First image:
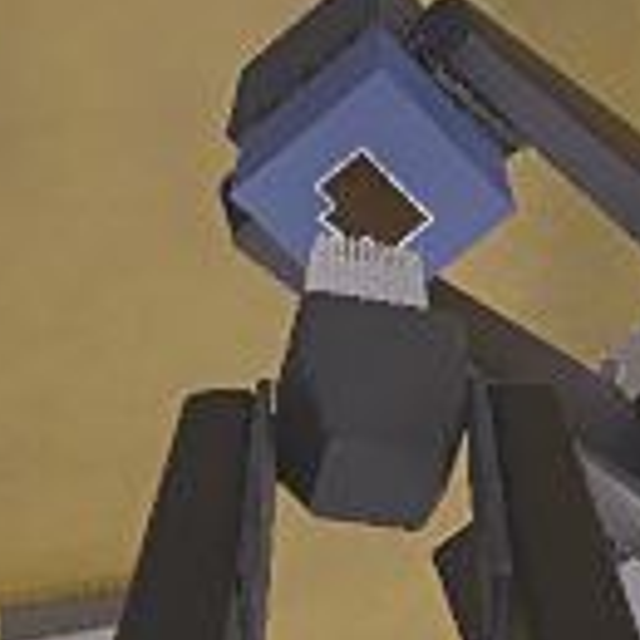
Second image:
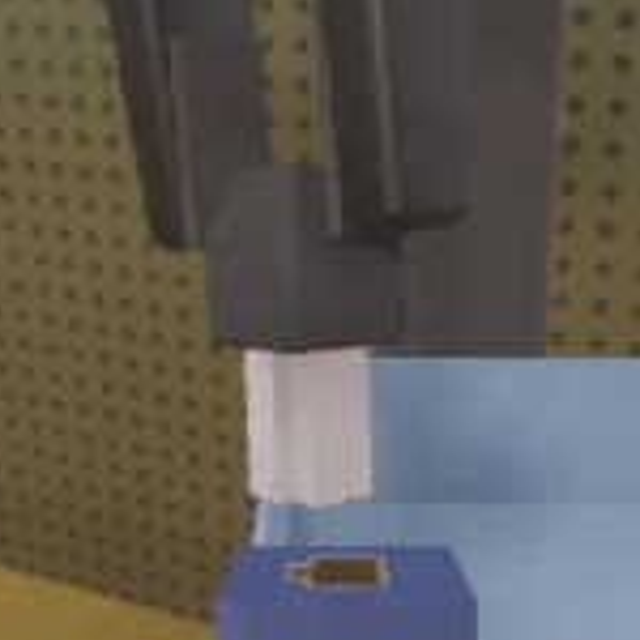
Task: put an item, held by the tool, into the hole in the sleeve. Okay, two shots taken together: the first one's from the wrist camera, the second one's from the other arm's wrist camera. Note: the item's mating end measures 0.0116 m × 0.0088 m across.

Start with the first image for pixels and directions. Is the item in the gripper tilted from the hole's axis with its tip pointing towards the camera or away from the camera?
towards

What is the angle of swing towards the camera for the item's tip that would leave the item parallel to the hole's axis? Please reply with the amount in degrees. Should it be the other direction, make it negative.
-5

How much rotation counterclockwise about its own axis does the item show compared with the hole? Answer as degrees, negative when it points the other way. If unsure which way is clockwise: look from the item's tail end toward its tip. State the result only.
35

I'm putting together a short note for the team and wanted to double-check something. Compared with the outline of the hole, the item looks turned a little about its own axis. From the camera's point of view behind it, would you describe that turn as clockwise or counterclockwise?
Counterclockwise

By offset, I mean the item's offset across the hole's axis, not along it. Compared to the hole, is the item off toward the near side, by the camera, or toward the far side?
Toward the far side, 3 mm.

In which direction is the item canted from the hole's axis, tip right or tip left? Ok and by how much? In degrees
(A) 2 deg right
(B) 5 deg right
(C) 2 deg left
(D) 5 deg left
C
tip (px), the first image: (361, 266)
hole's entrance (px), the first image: (374, 203)
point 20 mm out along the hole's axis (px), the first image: (377, 294)
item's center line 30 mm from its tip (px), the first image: (376, 466)
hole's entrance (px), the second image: (346, 570)
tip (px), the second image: (311, 492)
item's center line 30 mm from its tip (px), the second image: (300, 190)
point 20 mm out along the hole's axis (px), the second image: (346, 373)
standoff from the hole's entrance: 8 mm
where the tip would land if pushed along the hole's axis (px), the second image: (311, 574)
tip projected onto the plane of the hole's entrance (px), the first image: (360, 230)
